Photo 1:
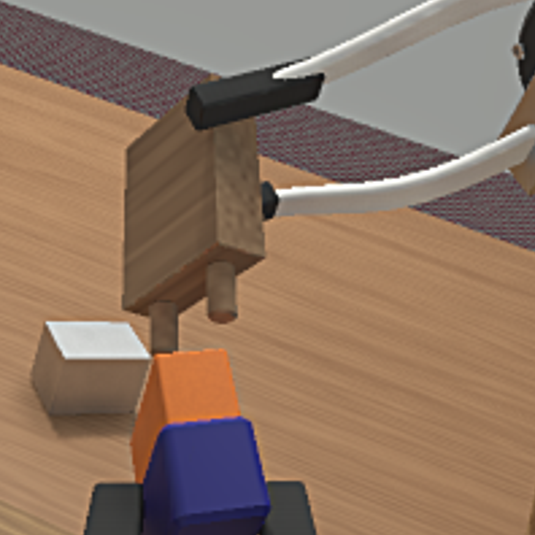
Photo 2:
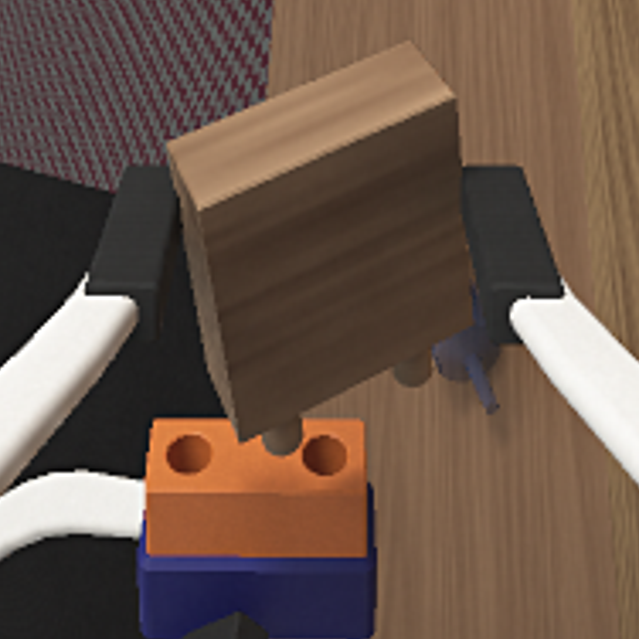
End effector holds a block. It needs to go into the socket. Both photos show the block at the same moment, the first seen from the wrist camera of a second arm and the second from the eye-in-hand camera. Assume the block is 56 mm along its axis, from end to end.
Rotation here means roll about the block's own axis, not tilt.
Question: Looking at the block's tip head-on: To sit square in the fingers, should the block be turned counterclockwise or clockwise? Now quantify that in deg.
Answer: Counterclockwise, 25.3 deg
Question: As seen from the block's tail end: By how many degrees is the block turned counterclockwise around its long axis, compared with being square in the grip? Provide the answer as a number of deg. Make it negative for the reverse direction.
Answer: 25.3
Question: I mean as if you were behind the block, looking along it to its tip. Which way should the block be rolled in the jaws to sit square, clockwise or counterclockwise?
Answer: Clockwise
